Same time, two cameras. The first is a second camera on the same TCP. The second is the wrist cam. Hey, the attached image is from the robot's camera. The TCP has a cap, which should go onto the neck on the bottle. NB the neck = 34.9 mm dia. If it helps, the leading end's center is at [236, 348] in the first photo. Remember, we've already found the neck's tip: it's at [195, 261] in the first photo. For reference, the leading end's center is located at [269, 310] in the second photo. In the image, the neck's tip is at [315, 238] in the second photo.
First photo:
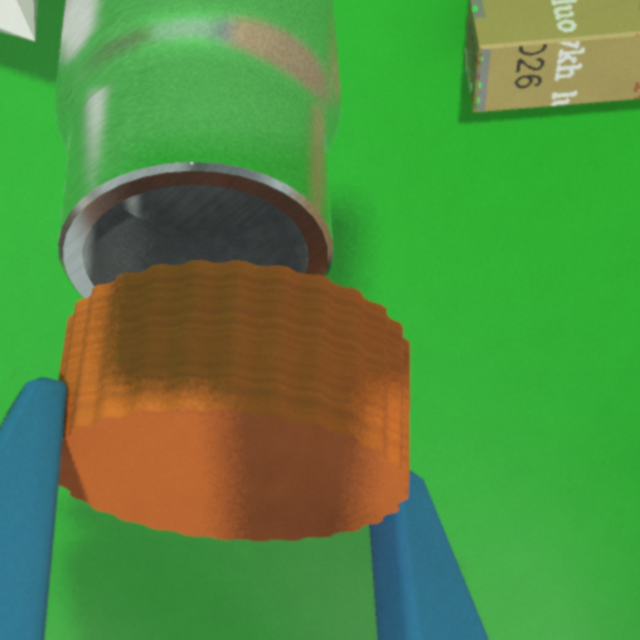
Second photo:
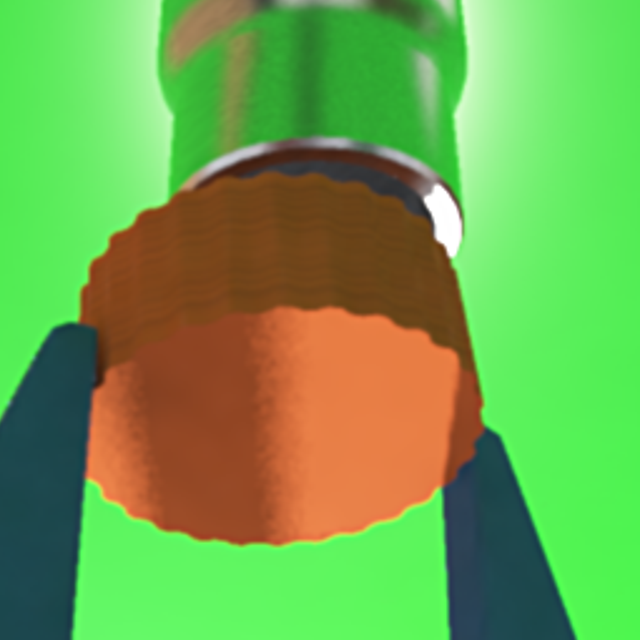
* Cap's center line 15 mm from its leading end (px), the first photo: [227, 462]
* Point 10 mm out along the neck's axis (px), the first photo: [194, 325]
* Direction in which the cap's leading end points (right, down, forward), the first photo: [0.10, -0.88, 0.47]
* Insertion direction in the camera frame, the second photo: [0.03, -0.82, 0.58]
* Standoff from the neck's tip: 12 mm
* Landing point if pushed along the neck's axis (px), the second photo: [270, 224]
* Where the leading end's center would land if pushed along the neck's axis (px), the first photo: [235, 274]
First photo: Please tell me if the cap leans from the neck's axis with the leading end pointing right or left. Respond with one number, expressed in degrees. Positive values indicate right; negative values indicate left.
4
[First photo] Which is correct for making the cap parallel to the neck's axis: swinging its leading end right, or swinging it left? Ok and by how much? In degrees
Left, 4°
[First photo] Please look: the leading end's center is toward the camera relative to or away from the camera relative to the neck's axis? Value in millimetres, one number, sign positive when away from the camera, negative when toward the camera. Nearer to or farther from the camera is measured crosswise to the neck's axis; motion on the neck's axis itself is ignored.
3
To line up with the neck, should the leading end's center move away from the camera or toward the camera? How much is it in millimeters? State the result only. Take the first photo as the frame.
Toward, 3 mm
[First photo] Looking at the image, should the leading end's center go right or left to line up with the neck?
Left
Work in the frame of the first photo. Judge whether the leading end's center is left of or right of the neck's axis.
Right
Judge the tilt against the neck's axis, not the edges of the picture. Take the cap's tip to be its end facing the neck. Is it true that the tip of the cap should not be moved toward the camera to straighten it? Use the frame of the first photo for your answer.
Yes
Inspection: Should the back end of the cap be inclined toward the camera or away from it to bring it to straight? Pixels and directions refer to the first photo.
The back end should be inclined 8° toward the camera.
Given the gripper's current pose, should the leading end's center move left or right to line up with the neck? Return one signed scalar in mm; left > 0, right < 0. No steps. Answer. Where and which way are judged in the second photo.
-5
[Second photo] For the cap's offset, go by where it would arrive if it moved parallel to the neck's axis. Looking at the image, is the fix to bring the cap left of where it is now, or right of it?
The fix is to bring it right.
